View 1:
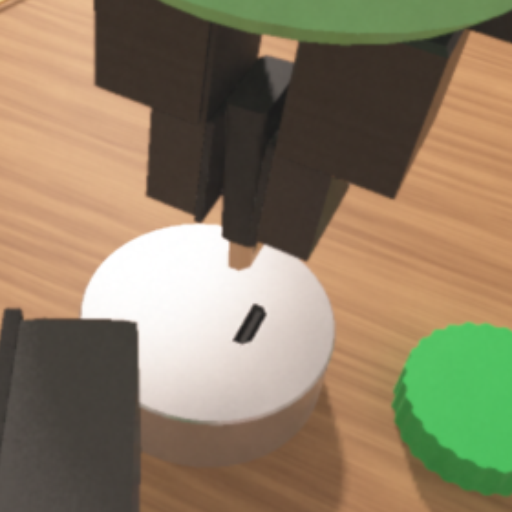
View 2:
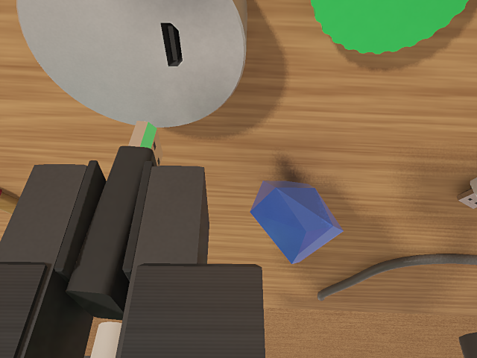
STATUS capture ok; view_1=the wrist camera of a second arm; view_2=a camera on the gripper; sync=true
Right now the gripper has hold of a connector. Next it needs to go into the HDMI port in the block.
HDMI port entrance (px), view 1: (251, 324)
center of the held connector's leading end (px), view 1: (249, 250)
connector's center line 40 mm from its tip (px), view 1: (263, 92)
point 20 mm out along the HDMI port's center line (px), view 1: (261, 271)
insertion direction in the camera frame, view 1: [-0.04, 0.60, 0.80]
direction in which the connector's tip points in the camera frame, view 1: [0.02, 0.61, 0.79]
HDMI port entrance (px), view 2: (172, 45)
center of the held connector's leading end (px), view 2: (151, 140)
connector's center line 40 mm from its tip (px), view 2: (103, 296)
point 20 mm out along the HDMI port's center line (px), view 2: (161, 90)
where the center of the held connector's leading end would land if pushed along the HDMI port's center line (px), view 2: (170, 64)
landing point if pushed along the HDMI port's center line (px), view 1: (235, 339)
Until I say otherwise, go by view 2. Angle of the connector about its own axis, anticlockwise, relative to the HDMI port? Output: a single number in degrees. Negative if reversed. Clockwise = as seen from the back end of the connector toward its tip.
-1
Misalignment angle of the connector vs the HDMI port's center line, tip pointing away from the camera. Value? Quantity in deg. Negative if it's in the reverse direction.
-2
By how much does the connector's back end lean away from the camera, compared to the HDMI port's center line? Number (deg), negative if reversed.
2
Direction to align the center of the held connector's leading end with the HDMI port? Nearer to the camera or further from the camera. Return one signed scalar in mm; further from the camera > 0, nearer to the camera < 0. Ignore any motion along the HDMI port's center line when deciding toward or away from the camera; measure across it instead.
-6.5
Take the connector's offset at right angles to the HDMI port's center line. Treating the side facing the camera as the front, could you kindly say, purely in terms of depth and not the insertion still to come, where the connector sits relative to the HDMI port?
Behind it
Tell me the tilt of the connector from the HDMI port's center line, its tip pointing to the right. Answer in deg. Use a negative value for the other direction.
3
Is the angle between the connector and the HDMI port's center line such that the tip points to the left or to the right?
right
